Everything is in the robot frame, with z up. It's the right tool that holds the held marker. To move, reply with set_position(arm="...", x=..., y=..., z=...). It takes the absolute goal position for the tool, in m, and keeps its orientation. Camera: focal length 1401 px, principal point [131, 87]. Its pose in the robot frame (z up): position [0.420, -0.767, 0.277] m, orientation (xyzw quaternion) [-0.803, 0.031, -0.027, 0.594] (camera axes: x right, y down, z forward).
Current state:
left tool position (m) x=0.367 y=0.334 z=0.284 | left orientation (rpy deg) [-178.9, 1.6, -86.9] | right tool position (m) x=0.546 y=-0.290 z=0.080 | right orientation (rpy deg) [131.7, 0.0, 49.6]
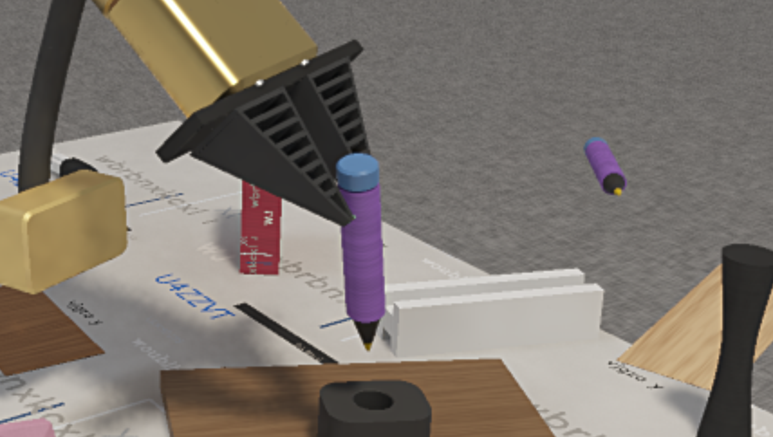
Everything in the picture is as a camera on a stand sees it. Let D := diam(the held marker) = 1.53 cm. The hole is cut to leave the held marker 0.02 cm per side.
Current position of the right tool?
x=0.546 y=-0.290 z=0.080
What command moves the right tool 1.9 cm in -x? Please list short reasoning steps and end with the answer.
Now at x=0.546 y=-0.290 z=0.080
Move by x=-0.019 y=0.000 z=0.000
x: 0.546 - 0.019 = 0.527
y: -0.290 + 0.000 = -0.290
z: 0.080 + 0.000 = 0.080
So: set_position(arm="right", x=0.527, y=-0.290, z=0.080)
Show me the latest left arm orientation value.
[-178.9, 1.6, -86.9]
